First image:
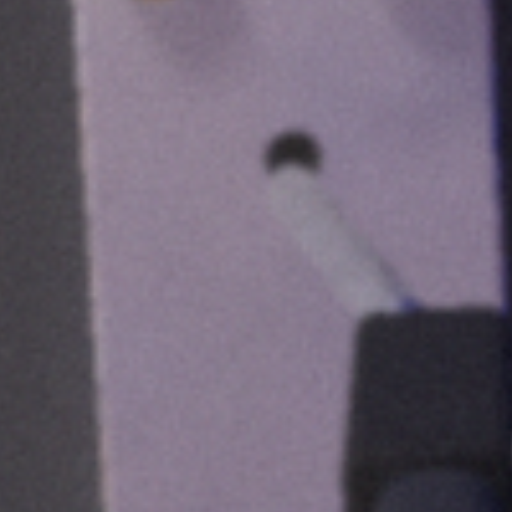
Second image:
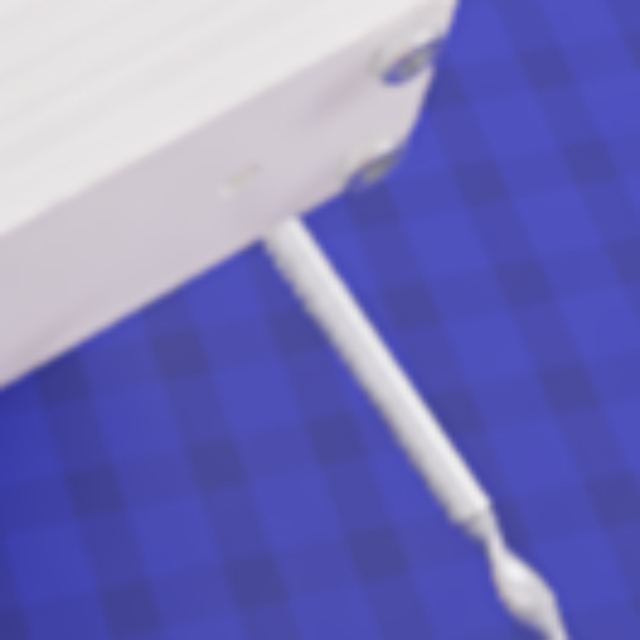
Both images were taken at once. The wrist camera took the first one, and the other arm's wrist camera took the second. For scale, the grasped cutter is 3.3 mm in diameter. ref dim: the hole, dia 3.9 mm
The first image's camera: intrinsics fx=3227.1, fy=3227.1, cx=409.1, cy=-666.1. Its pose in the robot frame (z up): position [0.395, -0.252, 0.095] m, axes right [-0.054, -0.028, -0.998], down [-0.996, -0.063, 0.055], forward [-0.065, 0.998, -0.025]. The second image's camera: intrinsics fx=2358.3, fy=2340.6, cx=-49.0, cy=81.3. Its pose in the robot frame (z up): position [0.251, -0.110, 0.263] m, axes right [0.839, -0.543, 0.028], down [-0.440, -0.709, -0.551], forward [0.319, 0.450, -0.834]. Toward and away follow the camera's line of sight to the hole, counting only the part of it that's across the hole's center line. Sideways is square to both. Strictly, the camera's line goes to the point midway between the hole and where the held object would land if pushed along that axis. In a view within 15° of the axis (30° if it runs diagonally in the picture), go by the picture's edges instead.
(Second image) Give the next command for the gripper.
Tilt the grasped cutter's rear end 6° right and 13° to the near side, pivoting on its leading end. Then guide it straight in.
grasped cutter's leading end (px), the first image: (290, 188)
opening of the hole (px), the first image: (293, 159)
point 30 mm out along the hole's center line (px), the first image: (289, 327)
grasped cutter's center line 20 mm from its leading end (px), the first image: (372, 289)
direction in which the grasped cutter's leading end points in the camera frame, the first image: [-0.28, -0.04, 0.96]
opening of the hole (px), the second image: (240, 179)
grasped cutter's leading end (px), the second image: (277, 227)
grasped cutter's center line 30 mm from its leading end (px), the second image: (495, 552)
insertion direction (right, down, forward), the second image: [-0.54, -0.71, 0.45]
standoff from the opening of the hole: 5.2 mm
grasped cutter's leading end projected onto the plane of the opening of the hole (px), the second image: (238, 180)
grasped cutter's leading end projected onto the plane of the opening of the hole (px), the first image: (291, 163)
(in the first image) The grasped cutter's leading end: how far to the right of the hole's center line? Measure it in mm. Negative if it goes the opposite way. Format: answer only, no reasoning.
-0.2
